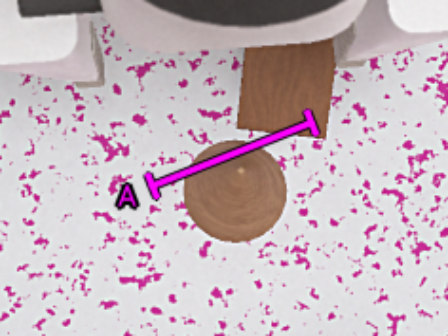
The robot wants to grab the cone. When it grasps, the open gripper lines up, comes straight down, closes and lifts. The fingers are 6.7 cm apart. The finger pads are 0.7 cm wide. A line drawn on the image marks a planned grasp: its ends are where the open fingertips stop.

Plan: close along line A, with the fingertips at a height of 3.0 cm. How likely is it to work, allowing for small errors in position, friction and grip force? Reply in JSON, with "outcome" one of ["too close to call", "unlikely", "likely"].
{"outcome": "unlikely"}
